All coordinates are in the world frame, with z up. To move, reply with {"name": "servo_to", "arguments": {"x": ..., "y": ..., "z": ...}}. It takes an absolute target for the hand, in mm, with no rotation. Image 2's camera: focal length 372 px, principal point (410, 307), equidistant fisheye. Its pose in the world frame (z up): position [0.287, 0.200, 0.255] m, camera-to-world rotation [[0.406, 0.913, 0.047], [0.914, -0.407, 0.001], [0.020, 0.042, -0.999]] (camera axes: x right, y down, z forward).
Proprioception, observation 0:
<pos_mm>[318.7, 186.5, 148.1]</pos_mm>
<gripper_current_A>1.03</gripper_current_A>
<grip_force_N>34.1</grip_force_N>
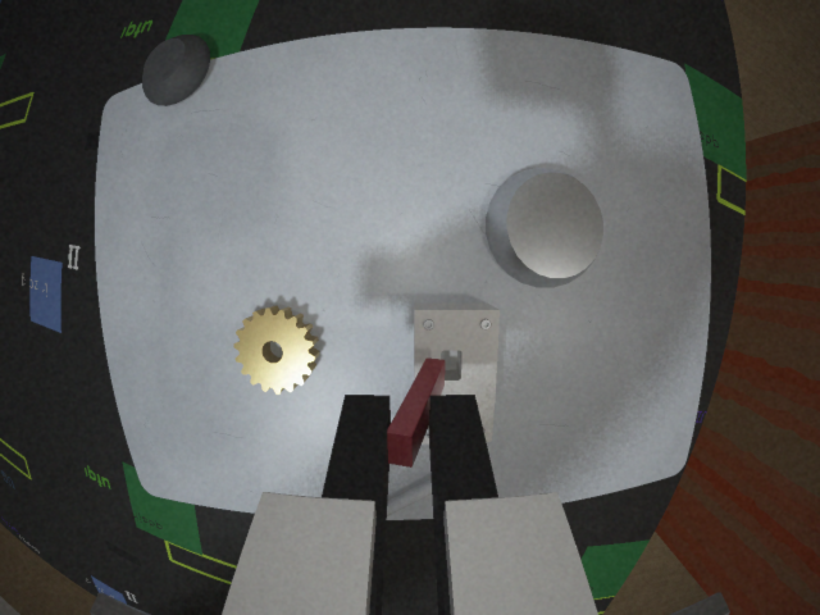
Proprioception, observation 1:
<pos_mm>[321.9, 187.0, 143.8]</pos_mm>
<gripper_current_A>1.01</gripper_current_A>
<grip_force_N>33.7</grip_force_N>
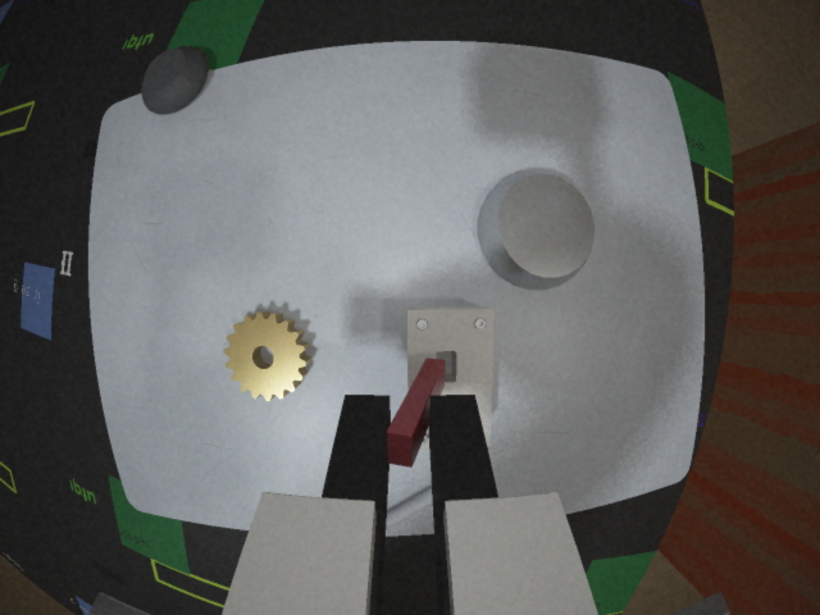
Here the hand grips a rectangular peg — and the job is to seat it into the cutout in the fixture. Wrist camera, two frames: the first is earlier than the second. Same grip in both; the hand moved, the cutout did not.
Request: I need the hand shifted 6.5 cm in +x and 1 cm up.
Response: {"name": "servo_to", "arguments": {"x": 386.9, "y": 187.0, "z": 153.8}}
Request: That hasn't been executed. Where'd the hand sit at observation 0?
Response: [318.7, 186.5, 148.1]
